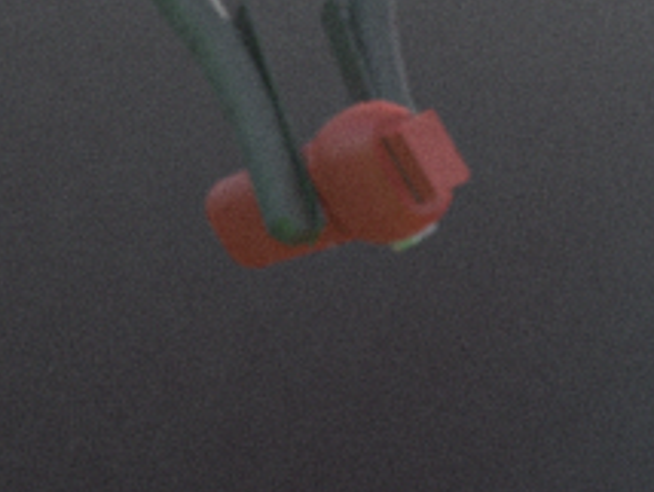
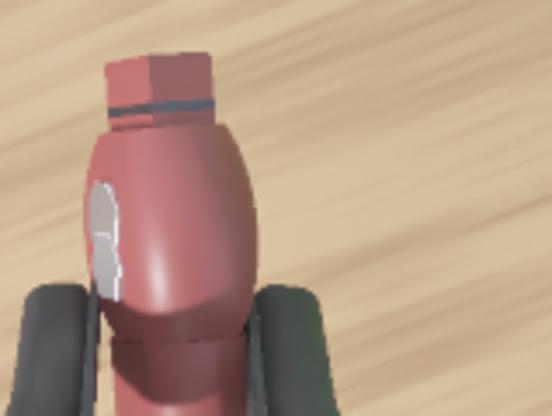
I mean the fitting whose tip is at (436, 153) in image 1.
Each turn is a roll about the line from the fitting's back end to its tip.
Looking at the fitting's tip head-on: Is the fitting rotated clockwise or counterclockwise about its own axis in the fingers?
Counterclockwise
